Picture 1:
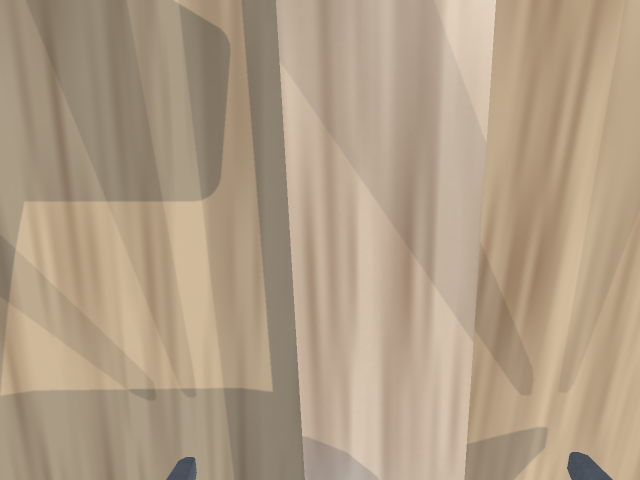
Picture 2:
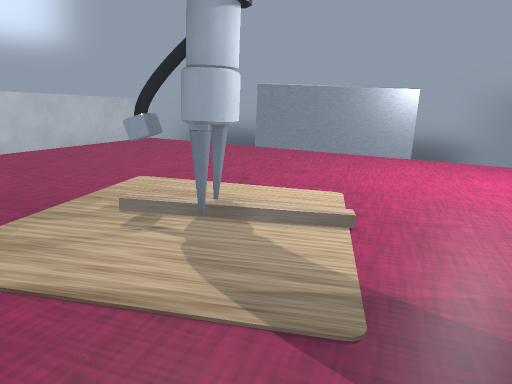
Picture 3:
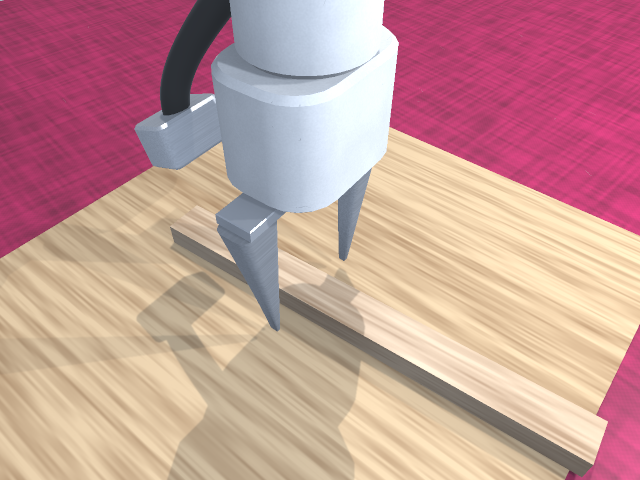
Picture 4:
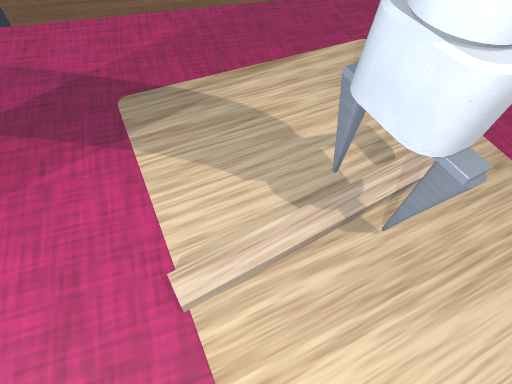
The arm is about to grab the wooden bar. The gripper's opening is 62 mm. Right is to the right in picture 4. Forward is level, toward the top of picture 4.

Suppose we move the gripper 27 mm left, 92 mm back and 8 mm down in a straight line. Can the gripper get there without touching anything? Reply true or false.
false
